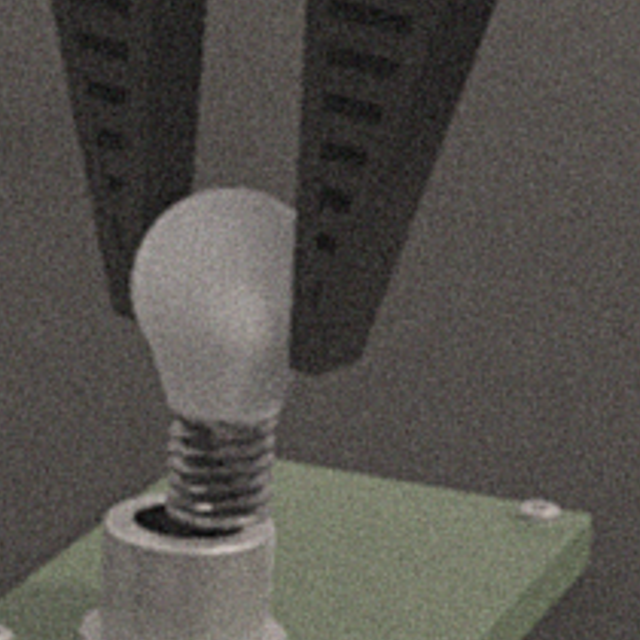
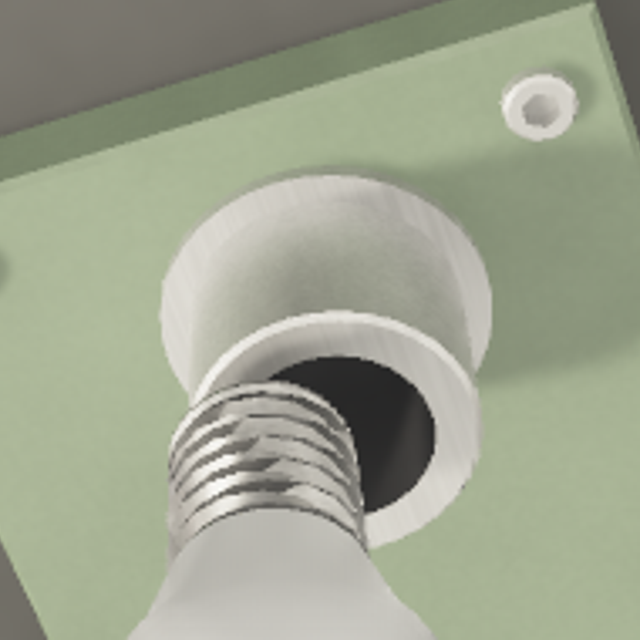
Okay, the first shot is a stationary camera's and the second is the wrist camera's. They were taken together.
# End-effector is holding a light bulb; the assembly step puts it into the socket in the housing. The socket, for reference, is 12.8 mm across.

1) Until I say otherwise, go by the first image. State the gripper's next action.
Tilt the light bulb's back end 2.2 deg towards the camera, pivoting on its leading end. Move the light bulb 3 mm left and 4 mm away from the camera. Then push it straight in.
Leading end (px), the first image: [218, 513]
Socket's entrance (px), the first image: [189, 520]
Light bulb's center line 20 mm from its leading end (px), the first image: [228, 334]
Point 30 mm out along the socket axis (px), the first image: [204, 257]
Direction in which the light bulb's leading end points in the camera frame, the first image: [-0.06, 0.98, 0.17]
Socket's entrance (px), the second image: [335, 439]
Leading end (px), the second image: [261, 451]
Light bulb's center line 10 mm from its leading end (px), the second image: [268, 565]
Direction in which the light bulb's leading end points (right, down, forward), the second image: [-0.04, -0.42, 0.91]
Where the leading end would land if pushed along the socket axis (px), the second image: [260, 428]
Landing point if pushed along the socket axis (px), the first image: [217, 533]
